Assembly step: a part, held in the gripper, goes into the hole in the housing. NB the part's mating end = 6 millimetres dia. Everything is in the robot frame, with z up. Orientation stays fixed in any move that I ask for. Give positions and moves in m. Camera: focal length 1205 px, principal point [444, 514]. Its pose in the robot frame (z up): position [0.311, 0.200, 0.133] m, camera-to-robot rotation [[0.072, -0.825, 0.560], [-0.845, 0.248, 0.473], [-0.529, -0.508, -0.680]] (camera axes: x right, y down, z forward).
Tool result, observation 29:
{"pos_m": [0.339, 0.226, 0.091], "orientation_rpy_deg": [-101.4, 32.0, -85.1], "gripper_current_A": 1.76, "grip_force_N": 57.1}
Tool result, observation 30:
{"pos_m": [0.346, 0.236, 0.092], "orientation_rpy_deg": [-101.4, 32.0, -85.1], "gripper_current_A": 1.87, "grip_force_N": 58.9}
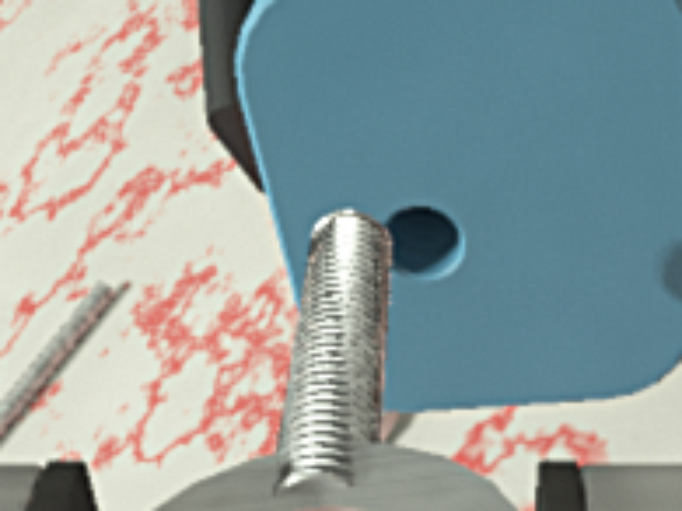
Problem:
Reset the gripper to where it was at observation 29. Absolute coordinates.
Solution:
[0.339, 0.226, 0.091]

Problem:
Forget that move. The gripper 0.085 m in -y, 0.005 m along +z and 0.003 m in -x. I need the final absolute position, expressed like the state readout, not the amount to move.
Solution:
[0.343, 0.151, 0.097]

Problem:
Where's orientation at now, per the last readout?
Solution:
[-101.4, 32.0, -85.1]
